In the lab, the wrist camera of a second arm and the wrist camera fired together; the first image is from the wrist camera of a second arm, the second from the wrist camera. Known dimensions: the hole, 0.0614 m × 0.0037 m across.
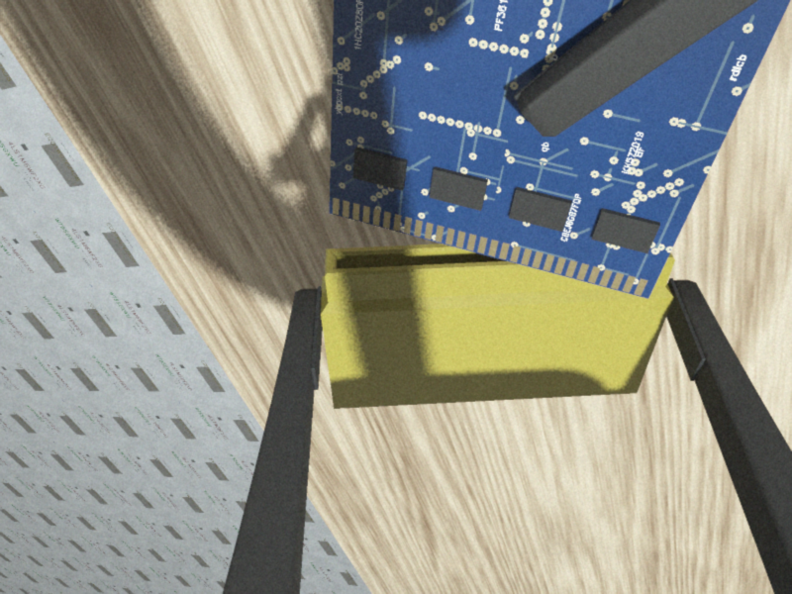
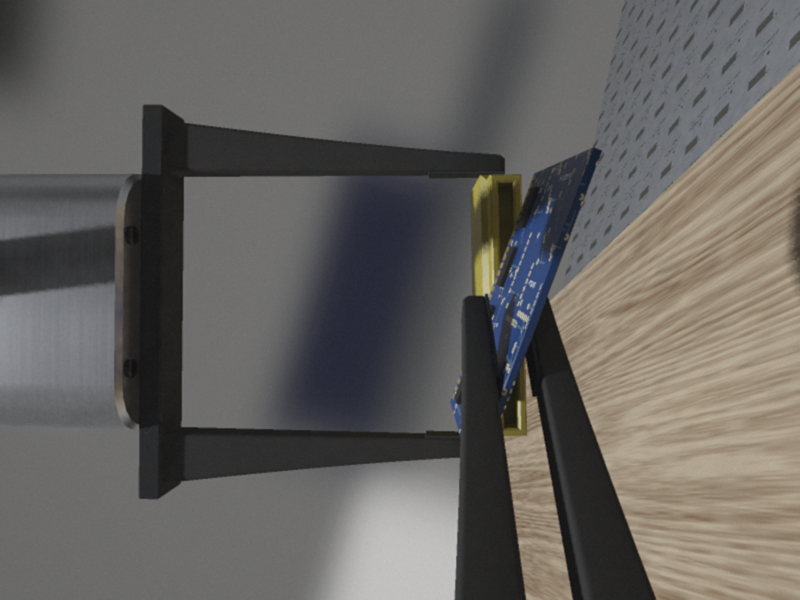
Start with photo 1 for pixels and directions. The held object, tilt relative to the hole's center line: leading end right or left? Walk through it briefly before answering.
Leading end at [483, 252]
30 mm back along its center line: [517, 100]
If it were straight, that would be at [498, 101]
The difference has a component of 19.5 px right
At about 6.71 px/mm, that's 19.5 / 6.71 = 2.9 mm
Its rear end leans asin(2.9 / 30) = 6° that way, so its leading end points left
So: left
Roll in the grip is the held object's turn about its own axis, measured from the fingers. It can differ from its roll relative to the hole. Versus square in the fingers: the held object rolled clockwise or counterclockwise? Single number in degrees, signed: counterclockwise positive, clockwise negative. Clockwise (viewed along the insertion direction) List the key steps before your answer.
Across its leading end, its midline runs from [335, 213] to [642, 295]
Square in the fingers, that would run from [324, 247] to [635, 257]
So it's rolled about 21° clockwise
So: -21
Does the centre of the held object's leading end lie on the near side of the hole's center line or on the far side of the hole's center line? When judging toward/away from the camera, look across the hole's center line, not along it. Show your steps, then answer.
Leading end at [483, 252], hole at [498, 253]
Gap along the axis ≈ 3.7 mm
Pushed straight in, it lands at [481, 267]
Its miss has a component of 16.2 px to the near side
Scale that way ≈ 3.52 px/mm
Offset = 16.2 / 3.52 = 4.6 mm
So: near side
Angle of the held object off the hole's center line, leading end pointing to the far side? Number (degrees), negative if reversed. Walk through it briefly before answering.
If it were straight, the held object would be seen about 49° from end-on
It's seen about 51° from end-on
Its rear end leans 51 - 49 = 2° to the far side, so its leading end points to the near side
So: -2
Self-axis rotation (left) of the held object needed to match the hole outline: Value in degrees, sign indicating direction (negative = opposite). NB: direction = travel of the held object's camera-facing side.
-21
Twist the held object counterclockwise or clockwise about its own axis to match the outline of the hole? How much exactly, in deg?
counterclockwise, 21°
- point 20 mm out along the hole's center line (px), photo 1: [508, 163]
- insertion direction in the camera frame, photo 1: [0.02, 0.71, 0.70]
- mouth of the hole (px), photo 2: [508, 305]
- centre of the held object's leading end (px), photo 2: [494, 290]
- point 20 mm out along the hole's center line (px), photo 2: [521, 305]
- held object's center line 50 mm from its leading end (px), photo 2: [534, 315]
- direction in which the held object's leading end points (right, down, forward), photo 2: [0.00, -0.10, 1.00]
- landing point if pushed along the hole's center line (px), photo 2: [492, 290]
